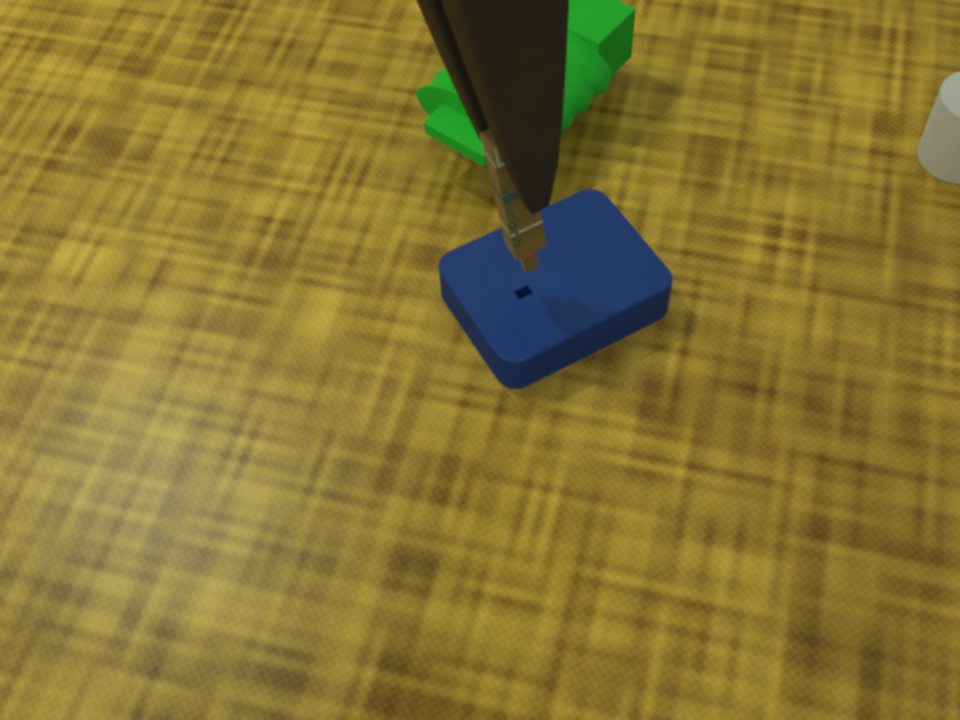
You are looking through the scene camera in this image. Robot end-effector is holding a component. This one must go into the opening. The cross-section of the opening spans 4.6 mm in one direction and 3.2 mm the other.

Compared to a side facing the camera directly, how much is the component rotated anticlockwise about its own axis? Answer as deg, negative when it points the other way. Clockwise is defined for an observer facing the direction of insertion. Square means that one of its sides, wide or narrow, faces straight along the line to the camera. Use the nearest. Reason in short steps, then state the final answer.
Across its bottom, its midline runs from (523, 270) to (537, 264)
Square to the camera, that would run from (523, 268) to (538, 265)
So it's rolled about 18° anticlockwise
Answer: +18
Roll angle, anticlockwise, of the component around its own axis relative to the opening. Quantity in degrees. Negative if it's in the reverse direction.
-4
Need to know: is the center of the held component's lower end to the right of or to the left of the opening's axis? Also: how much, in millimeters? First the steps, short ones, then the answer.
Bottom at (530, 267), opening at (523, 291)
Gap along the axis ≈ 10.2 mm
Pushed straight in, it lands at (530, 289)
Its miss has a component of 7.2 px to the right
Scale that way ≈ 3.47 px/mm
Offset = 7.2 / 3.47 = 2.1 mm
Answer: 2.1 mm right
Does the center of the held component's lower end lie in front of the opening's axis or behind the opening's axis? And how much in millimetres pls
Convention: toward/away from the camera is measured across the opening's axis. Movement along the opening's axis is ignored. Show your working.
Bottom at (530, 267), opening at (523, 291)
Gap along the axis ≈ 10.2 mm
Pushed straight in, it lands at (530, 289)
Its miss has a component of 2.6 px away from the viewer
Scale that way ≈ 2.76 px/mm
Offset = 2.6 / 2.76 = 0.9 mm
Answer: 0.9 mm behind
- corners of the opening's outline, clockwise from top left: (513, 291), (527, 284), (533, 292), (519, 299)
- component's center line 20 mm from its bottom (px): (521, 221)
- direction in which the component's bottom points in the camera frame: [0.16, 0.55, 0.82]
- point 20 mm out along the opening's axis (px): (523, 247)
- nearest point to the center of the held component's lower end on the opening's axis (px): (523, 270)
